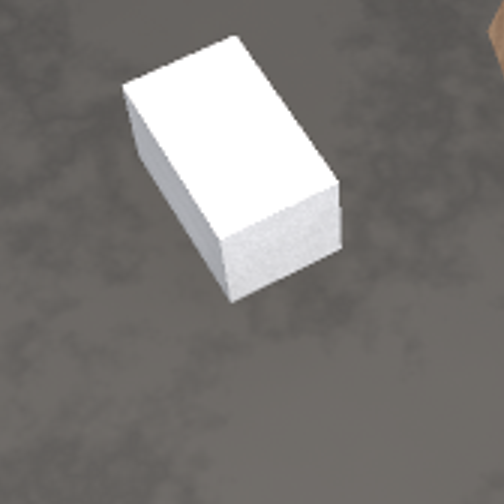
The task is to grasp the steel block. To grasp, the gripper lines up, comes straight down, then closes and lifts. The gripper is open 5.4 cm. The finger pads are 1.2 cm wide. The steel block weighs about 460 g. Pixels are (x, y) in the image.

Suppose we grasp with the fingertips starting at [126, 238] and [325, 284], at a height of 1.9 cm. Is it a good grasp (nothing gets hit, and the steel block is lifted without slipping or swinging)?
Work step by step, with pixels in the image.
Way in: clear.
The fingers overlap it by 1.2 cm from their tips.
They meet a corner or a slope.
That's too steep for friction to hold.
Answer: No.
